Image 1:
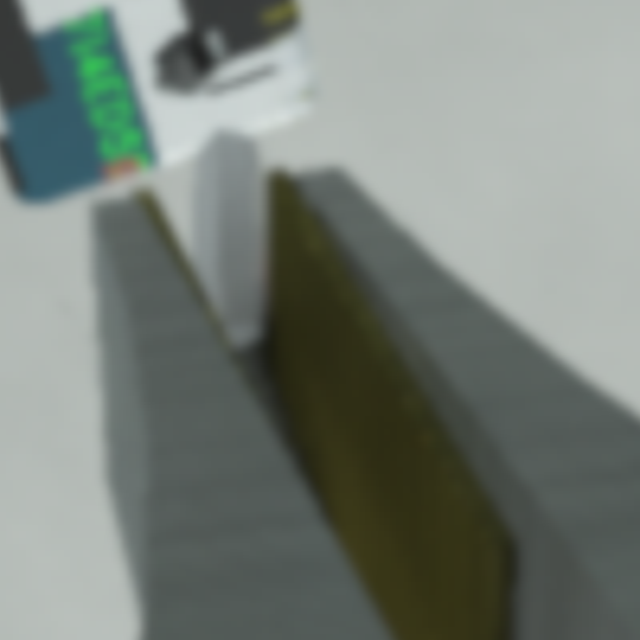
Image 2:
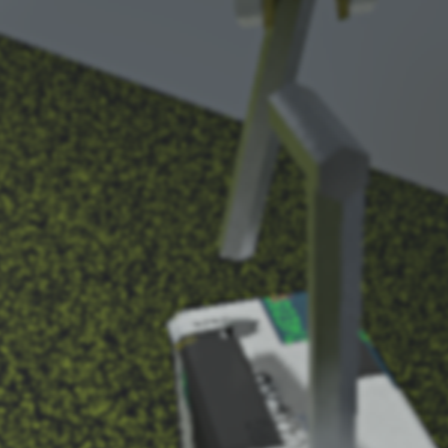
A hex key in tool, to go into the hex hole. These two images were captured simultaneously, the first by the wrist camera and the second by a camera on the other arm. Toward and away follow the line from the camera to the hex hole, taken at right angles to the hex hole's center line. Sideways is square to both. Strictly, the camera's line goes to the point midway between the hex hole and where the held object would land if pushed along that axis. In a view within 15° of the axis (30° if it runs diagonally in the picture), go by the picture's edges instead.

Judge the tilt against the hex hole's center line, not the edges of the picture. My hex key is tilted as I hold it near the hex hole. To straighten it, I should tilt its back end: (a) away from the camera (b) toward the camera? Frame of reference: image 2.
a

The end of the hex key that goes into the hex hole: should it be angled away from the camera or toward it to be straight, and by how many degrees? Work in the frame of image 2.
Toward the camera, 13°

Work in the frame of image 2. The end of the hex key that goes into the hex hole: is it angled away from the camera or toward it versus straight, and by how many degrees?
Away from the camera, 13°

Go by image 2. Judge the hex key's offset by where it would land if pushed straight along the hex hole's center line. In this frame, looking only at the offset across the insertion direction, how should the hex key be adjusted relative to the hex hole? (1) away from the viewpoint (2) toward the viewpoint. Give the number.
2

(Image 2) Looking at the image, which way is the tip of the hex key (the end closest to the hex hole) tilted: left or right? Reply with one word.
left

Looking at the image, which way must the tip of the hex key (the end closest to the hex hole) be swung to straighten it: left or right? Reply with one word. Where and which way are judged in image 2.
right

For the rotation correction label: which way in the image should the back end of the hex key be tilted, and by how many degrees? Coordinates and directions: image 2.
Left, 13°
